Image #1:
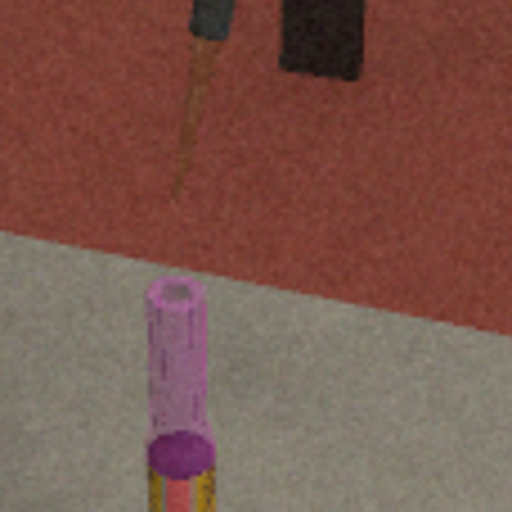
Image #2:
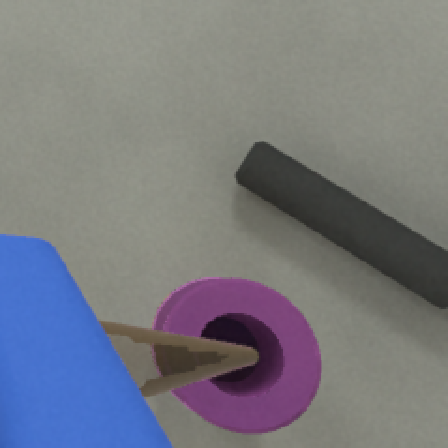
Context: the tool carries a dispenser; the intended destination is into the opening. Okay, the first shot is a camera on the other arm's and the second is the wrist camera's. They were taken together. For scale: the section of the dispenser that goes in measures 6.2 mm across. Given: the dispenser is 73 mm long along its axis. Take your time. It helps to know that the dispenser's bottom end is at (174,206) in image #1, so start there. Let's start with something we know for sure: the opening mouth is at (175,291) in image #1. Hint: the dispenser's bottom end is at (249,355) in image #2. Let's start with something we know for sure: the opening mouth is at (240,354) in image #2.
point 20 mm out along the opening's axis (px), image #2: (252,359)
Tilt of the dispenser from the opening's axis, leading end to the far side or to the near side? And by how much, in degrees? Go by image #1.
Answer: near side, 16°
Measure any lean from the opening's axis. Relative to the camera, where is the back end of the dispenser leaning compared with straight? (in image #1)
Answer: Away from the camera
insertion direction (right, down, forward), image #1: [0.02, 0.86, 0.51]
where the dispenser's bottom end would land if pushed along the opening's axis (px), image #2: (236,351)
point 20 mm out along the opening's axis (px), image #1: (172,215)
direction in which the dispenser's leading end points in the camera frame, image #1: [-0.19, 0.95, 0.24]
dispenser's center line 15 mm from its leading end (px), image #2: (175,359)
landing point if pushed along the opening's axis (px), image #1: (177,291)
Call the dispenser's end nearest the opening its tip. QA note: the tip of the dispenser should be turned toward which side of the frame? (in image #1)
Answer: Right
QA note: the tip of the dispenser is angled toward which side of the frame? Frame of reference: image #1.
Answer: Left
